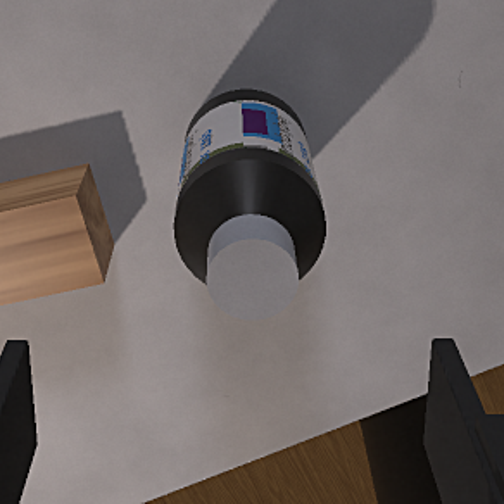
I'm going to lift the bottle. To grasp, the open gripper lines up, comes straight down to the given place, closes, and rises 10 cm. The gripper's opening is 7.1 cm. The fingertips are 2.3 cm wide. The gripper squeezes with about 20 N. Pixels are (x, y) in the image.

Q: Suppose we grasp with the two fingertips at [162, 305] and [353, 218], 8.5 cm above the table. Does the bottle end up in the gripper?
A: Yes.
